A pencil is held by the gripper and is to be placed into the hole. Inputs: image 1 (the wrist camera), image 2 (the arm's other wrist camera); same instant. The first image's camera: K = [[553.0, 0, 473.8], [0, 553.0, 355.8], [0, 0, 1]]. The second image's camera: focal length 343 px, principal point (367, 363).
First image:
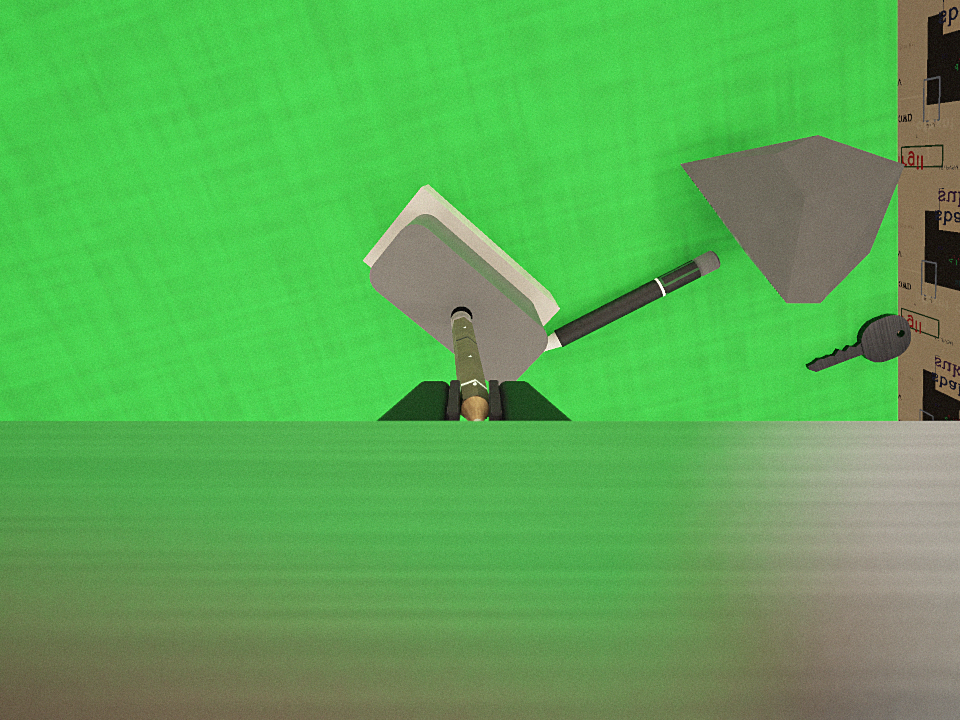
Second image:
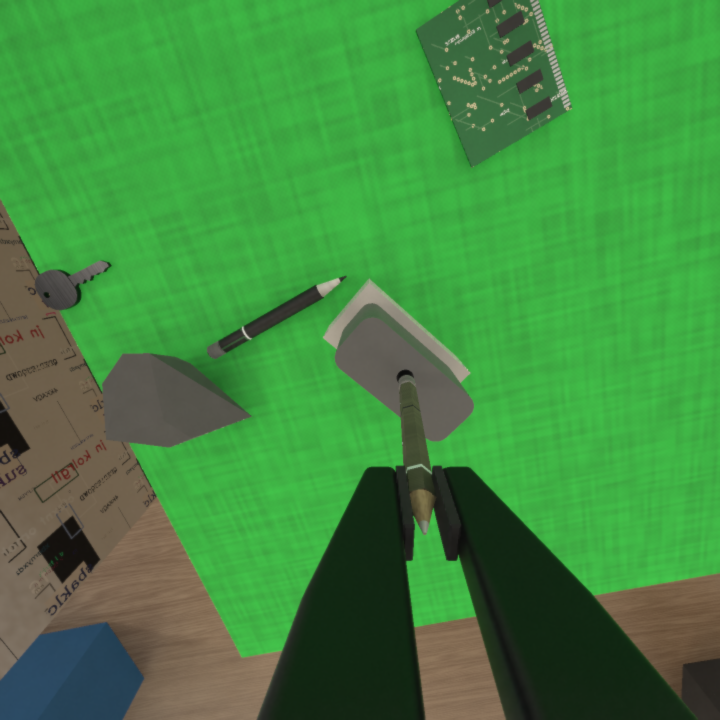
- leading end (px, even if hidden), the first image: (461, 320)
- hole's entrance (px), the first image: (461, 316)
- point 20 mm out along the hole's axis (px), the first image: (460, 332)
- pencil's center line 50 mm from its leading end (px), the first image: (468, 368)
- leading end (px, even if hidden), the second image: (406, 382)
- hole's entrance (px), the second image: (405, 377)
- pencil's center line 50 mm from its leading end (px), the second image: (413, 440)
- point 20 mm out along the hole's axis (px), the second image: (410, 395)
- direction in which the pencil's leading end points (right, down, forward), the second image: [0.06, -0.31, 0.95]
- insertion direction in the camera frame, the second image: [0.00, -0.31, 0.95]
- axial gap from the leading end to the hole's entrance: 5.2 mm
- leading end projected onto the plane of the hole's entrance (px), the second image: (405, 378)
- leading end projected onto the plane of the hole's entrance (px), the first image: (461, 316)
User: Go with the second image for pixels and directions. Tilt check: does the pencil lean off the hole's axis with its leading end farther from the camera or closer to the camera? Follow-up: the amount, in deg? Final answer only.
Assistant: farther, 1 degree
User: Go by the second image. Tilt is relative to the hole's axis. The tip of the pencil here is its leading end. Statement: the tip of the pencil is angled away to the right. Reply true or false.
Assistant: true
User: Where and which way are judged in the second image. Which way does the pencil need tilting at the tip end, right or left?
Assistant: Left
